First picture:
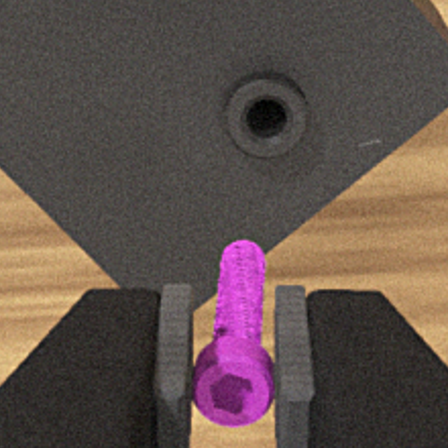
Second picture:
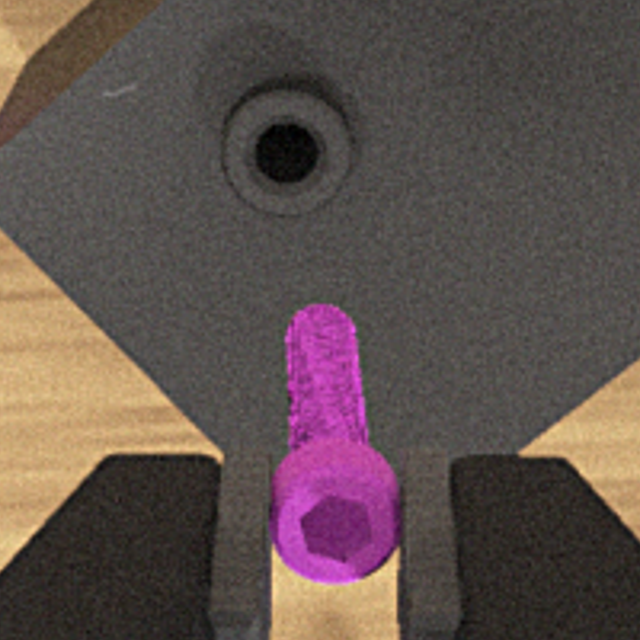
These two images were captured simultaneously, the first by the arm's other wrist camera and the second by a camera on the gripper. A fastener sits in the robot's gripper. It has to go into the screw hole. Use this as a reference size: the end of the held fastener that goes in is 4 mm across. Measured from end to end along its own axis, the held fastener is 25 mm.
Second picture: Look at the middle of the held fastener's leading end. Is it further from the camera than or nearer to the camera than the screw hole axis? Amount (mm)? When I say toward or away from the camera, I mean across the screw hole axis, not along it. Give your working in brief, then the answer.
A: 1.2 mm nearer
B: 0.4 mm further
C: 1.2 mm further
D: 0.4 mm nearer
The second picture: tip at [320, 335], screw hole at [286, 156]
The first picture: tip at [243, 259], screw hole at [266, 120]
Let g be the gap along the axis, d the offset away from the second picture's camera, and s the offset to the right in the second picture
s ≈ 2.8 mm
In the second picture it looks 9.8 mm out along the axis: 0.29 g + 0.96 d - 0.03 s = 9.8
In the first picture it looks 12.3 mm out along the axis: 0.3 g - 0.95 d - 0.12 s = 12.3
Solving: g = 38.2 mm, d = -1.2 mm
Final answer: A
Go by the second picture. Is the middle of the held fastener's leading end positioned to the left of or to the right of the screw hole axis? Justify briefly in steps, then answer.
Tip at [320, 335], screw hole at [286, 156]
Gap along the axis ≈ 38.2 mm
Pushed straight in, it lands at [325, 143]
Its miss has a component of 38.1 px to the right
Scale that way ≈ 13.73 px/mm
Offset = 38.1 / 13.73 = 2.8 mm
Final answer: right
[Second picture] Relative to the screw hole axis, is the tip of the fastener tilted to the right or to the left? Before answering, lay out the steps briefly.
Tip at [320, 335]
20 mm back along its center line: [332, 485]
If it were straight, that would be at [317, 487]
The difference has a component of 15.7 px to the right
At about 20.79 px/mm, that's 15.7 / 20.79 = 0.8 mm
Its rear end leans asin(0.8 / 20) = 2° that way, so its tip points to the left
Final answer: left
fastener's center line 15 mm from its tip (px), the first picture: [237, 334]
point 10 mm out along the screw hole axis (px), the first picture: [268, 148]
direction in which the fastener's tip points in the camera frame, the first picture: [0.06, -0.41, 0.91]
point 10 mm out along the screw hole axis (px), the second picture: [282, 198]
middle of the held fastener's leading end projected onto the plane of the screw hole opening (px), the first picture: [242, 128]
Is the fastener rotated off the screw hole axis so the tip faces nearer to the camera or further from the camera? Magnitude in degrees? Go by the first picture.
0°
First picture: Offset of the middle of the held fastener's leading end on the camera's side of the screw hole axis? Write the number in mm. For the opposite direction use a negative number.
-0.9
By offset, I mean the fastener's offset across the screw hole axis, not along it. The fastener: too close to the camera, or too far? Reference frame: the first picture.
Too far
